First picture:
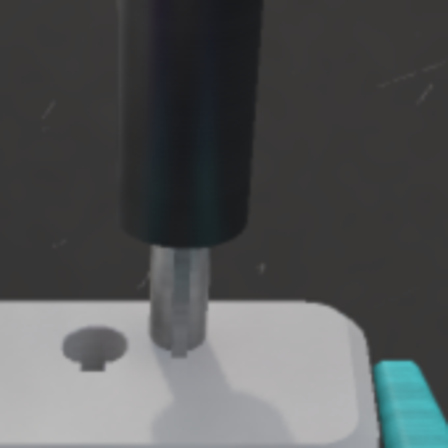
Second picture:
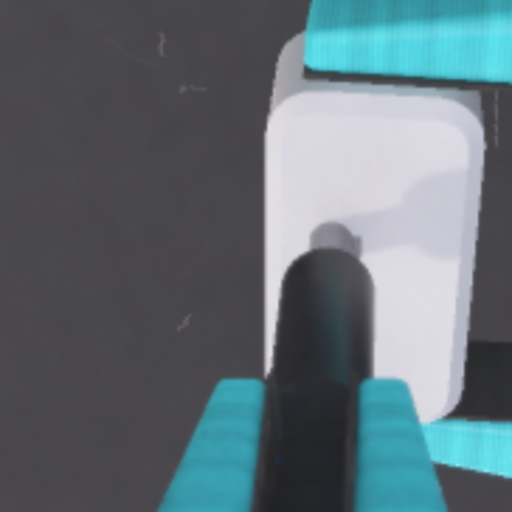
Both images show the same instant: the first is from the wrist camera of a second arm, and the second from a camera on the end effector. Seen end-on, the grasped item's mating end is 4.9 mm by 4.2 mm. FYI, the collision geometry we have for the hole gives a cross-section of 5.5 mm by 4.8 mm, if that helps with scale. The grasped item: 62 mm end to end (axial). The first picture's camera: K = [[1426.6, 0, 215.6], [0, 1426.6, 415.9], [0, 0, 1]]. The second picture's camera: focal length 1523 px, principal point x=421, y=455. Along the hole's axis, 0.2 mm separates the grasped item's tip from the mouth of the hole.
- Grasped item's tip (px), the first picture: x=177, y=335
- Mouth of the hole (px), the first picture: x=95, y=345
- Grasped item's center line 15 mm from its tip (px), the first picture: x=184, y=155
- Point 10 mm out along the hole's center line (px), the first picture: x=87, y=227
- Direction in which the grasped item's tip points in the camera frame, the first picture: [-0.05, 0.78, 0.63]
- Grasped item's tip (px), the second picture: x=331, y=241
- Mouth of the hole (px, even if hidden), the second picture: x=338, y=295
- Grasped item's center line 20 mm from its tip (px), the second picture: x=324, y=350
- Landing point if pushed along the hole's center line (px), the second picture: x=331, y=239
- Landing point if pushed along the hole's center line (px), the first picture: x=177, y=338
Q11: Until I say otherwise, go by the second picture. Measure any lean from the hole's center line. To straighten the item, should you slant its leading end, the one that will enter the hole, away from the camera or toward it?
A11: toward
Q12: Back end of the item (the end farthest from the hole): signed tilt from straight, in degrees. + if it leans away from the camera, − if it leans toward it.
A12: -3°
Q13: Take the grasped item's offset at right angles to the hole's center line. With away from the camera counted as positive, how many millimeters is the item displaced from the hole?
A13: -6.0 mm
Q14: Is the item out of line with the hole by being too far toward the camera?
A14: Yes
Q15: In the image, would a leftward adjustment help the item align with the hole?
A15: No
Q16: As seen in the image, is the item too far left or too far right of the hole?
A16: Too far left
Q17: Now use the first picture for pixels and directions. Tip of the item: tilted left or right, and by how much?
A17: Left by 3°
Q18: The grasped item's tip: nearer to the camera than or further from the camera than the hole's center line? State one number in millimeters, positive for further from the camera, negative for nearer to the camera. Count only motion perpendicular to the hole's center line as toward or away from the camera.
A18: +0.4
